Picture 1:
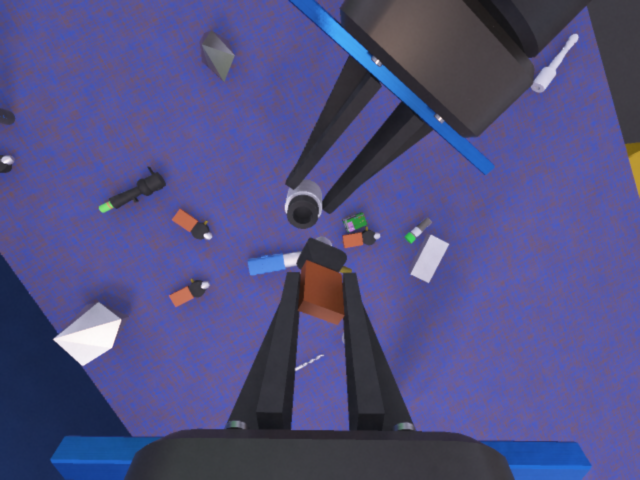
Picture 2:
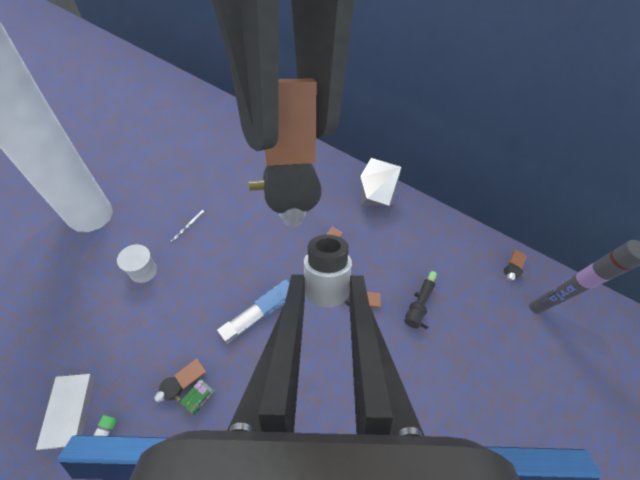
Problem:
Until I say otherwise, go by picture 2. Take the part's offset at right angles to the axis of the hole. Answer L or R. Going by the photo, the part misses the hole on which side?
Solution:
L

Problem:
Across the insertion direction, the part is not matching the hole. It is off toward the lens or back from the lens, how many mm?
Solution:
Back from the lens, 2.8 mm.

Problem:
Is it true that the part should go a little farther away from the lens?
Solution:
No
